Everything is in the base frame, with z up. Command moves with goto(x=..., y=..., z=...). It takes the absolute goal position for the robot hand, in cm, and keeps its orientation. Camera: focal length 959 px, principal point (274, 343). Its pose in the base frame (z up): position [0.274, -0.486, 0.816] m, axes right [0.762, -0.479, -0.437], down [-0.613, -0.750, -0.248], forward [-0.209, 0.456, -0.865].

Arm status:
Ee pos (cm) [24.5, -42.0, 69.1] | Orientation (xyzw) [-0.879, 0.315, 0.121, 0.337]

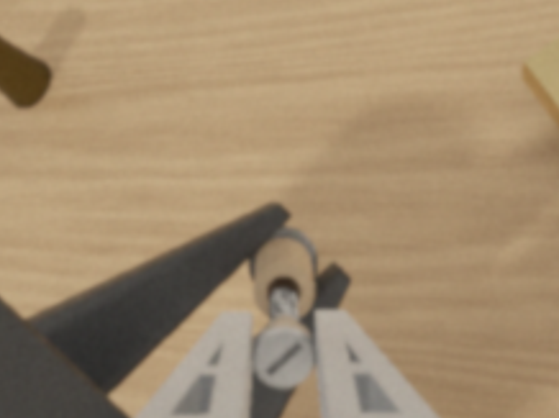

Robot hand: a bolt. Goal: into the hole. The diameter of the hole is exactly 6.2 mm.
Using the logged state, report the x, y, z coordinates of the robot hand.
[24.5, -42.0, 69.1]
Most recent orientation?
[-0.879, 0.315, 0.121, 0.337]
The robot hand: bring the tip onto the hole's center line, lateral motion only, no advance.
goto(x=24.6, y=-41.9, z=69.2)
